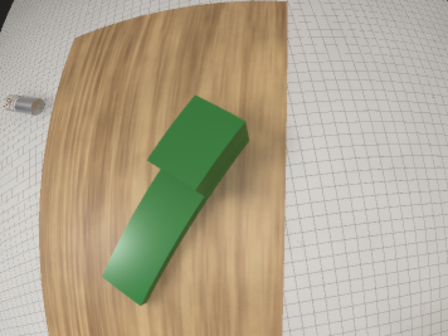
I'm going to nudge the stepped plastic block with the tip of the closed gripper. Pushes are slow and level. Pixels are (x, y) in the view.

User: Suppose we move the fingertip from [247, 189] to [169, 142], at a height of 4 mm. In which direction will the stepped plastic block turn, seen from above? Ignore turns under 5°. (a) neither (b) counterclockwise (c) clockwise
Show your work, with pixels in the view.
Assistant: In the view, it goes mostly left.
The center of mass is at [180, 181]. Projected to the push's height, it's at [184, 184].
The push's line passes above the center of mass.
Pushing left, above the center of mass, turns it counterclockwise.
Answer: b
